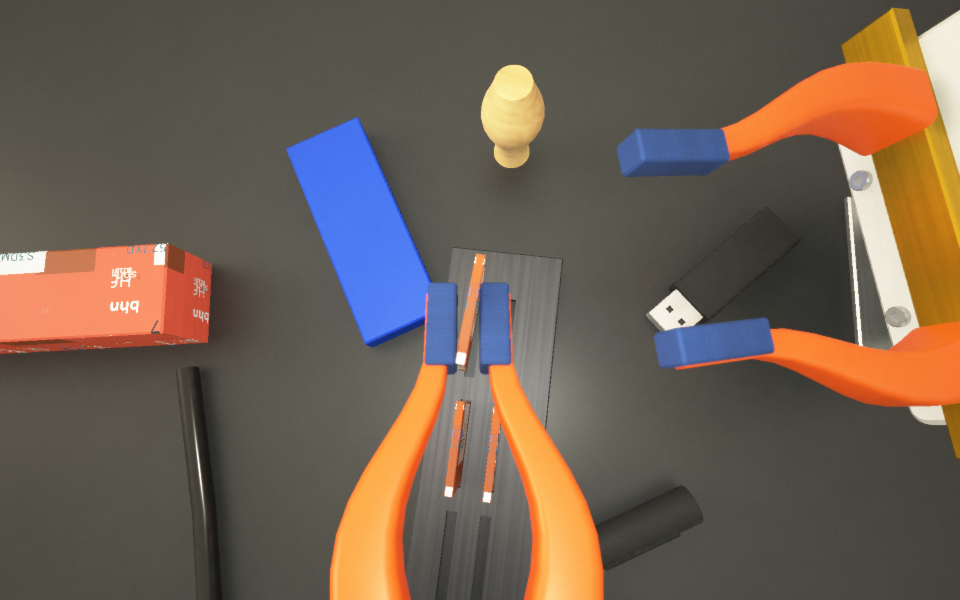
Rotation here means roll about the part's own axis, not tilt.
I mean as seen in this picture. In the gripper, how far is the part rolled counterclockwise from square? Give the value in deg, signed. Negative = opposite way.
-11
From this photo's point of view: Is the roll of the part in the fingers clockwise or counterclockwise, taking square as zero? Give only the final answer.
clockwise
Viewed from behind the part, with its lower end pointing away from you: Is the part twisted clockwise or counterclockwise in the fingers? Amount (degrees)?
11° clockwise
